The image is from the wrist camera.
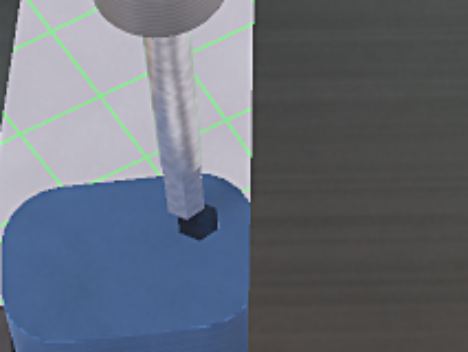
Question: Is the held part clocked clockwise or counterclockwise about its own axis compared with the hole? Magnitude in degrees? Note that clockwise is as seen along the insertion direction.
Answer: 0.5 deg clockwise
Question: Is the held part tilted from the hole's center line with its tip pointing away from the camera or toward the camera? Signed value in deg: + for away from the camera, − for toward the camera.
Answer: 1.7
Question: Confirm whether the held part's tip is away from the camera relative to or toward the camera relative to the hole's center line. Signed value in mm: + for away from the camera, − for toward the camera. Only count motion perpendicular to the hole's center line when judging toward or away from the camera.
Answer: 0.7
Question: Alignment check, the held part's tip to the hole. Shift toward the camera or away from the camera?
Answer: Toward
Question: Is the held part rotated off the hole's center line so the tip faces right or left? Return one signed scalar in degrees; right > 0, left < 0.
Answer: 1.1
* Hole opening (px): [197, 220]
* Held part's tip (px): [185, 201]
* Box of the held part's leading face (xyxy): [167, 183, 204, 220]
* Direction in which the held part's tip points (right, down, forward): [0.01, 0.65, 0.76]
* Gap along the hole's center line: 3.2 mm
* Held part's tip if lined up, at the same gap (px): [197, 206]
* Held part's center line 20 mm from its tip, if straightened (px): [178, 103]
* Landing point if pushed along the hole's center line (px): [186, 216]
